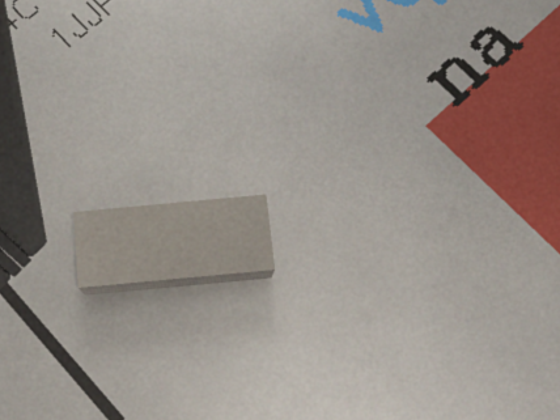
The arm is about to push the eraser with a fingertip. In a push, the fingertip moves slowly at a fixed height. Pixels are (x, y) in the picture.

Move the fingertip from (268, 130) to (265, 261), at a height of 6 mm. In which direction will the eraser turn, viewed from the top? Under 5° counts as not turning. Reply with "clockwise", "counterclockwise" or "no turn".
clockwise
